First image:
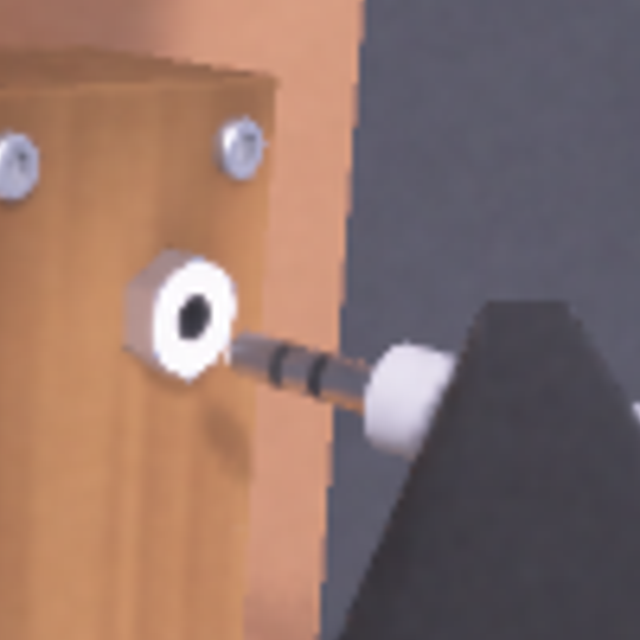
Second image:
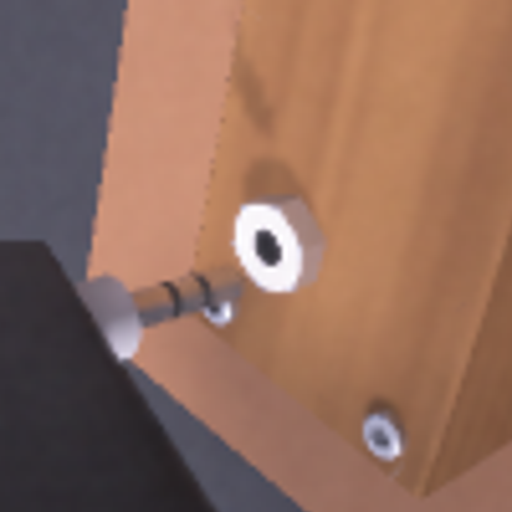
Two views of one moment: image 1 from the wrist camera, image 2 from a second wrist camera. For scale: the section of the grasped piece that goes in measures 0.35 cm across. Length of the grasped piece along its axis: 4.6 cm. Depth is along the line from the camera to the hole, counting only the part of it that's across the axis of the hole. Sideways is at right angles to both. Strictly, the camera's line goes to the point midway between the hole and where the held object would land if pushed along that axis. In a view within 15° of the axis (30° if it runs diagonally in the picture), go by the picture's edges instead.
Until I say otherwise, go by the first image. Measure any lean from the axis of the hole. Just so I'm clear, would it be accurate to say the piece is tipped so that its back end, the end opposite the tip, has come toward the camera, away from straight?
No
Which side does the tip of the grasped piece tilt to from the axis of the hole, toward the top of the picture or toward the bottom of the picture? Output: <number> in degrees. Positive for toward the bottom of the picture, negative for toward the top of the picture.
-1
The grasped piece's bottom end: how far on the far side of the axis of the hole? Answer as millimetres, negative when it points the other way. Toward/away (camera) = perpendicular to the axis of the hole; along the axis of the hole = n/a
-2
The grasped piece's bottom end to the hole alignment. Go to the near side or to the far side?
far side
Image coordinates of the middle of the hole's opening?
(193, 318)
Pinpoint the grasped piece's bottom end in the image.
(237, 351)
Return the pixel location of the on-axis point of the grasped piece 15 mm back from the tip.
(405, 400)
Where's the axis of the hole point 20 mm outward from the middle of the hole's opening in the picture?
(394, 370)
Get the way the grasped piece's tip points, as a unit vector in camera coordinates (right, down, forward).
[-0.86, -0.16, 0.49]
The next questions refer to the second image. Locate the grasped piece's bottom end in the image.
(235, 280)
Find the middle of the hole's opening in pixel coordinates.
(267, 248)
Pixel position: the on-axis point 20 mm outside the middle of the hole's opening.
(112, 317)
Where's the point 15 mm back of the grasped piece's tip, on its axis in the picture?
(105, 319)
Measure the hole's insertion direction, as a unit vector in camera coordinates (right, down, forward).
[0.80, -0.25, 0.54]
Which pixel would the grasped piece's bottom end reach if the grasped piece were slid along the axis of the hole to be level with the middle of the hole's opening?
(288, 255)
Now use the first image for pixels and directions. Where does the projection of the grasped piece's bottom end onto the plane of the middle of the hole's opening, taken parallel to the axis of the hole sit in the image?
(168, 332)
